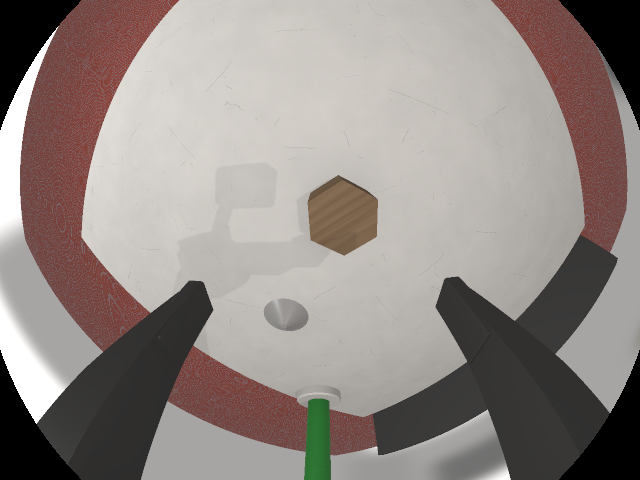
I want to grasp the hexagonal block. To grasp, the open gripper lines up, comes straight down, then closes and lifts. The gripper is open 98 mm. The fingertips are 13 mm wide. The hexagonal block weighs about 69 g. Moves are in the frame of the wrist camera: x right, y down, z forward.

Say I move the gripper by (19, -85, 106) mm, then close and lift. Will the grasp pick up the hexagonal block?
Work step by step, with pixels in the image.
Open fingertips: (289, 173) and (394, 173)
Their height above the table: 10 mm
Way in: clear.
The fingers overlap it by 33 mm from their tips.
They meet a corner or a slope.
That's too steep for friction to hold.
Answer: No
